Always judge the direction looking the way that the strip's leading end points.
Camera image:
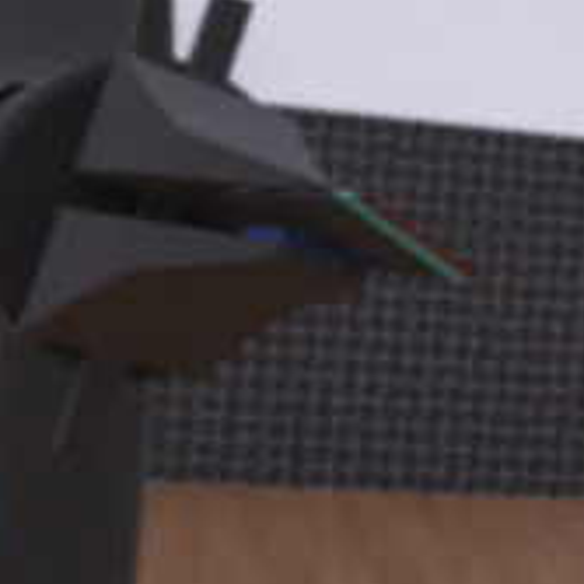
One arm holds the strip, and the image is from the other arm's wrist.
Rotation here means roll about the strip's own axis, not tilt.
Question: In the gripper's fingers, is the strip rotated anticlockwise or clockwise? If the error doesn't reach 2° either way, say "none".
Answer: Anticlockwise
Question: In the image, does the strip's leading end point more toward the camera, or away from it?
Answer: Toward
